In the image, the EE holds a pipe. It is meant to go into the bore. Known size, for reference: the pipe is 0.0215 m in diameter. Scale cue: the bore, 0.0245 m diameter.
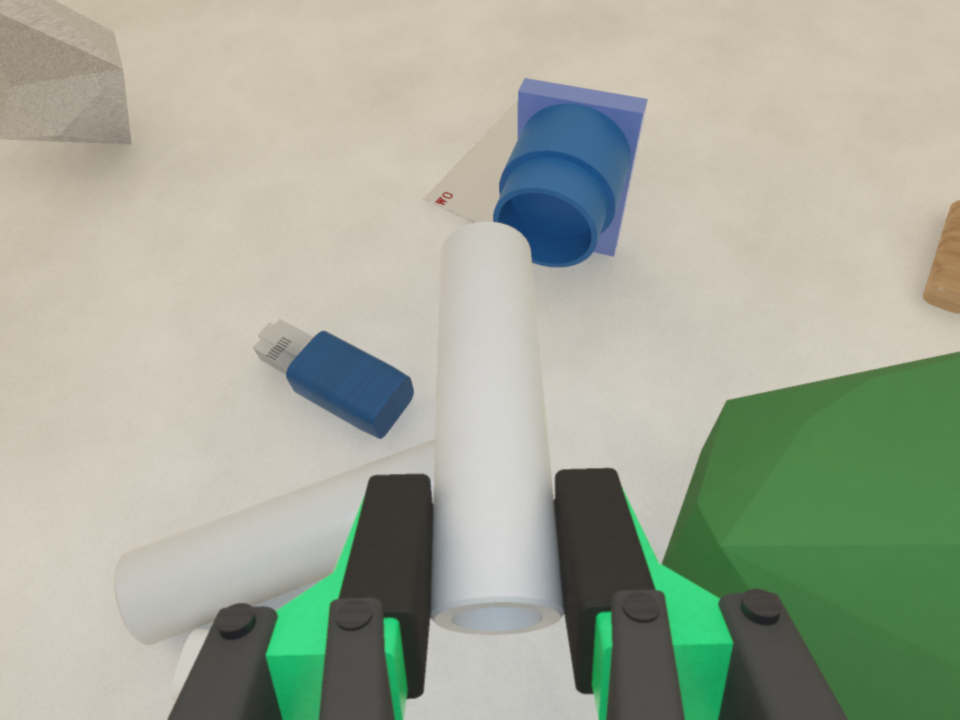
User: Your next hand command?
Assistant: Tilt the pipe's back end 18.4° to the left and 9.5° away from the viewer, pivoting on its tip. Move the pipe 10.8 mm to the right and 2.9 mm away from the viewer. Then slide it straight in.
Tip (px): (485, 256)
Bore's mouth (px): (544, 230)
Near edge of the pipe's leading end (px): (495, 222)
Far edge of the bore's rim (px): (531, 258)
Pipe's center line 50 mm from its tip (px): (491, 443)
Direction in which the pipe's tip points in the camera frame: [-0.02, -0.81, 0.59]
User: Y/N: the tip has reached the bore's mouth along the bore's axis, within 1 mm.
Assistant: No
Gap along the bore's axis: 17.3 mm
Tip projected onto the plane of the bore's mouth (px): (507, 206)
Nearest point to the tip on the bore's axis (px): (524, 281)
